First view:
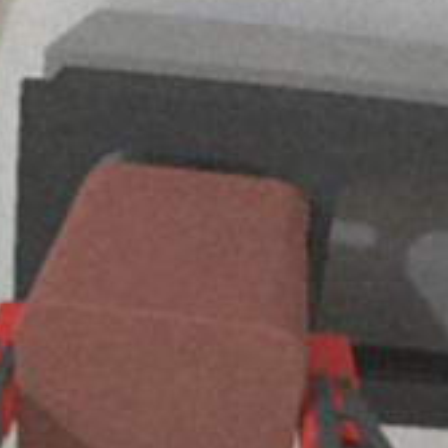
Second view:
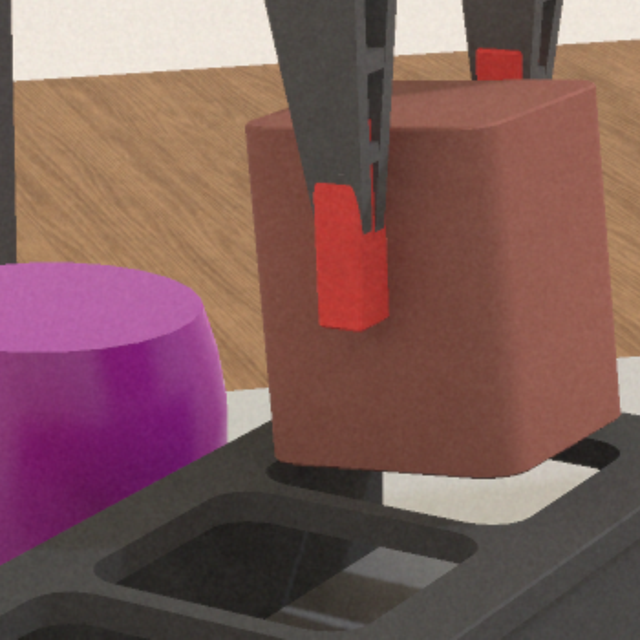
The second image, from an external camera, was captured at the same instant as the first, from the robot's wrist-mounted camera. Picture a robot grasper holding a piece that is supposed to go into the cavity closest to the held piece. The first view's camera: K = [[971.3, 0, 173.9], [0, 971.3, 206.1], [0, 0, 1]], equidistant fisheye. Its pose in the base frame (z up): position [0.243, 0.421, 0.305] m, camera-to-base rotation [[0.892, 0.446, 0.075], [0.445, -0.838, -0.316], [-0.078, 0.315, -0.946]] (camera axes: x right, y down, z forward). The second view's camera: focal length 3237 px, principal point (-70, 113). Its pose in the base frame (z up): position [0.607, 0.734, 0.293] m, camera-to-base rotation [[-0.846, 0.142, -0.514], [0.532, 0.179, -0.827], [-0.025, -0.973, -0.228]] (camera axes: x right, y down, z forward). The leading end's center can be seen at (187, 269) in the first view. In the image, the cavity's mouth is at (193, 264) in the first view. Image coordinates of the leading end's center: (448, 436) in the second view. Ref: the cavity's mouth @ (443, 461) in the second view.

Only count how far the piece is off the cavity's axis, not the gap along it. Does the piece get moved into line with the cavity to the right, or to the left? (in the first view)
right

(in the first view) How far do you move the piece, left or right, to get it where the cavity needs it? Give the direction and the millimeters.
1.1 mm right

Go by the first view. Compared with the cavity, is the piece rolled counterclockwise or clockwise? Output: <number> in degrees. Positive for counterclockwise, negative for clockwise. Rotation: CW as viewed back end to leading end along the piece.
0

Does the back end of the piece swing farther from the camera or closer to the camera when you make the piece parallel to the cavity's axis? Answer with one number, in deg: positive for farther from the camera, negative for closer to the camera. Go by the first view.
-7

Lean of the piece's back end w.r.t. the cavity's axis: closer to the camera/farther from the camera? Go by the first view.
farther

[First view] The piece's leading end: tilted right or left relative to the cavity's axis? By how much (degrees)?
right, 1 degree
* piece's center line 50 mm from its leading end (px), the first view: (157, 412)
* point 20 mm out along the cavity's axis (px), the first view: (187, 302)
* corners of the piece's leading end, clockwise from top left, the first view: (87, 159), (307, 184), (279, 368), (80, 344)
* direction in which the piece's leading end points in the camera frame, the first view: [0.11, -0.42, 0.90]
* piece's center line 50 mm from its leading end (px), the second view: (423, 139)
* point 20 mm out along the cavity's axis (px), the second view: (444, 346)
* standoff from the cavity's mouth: 4.1 mm
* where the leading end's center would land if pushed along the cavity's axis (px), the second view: (448, 460)
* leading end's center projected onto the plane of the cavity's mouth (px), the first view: (189, 262)
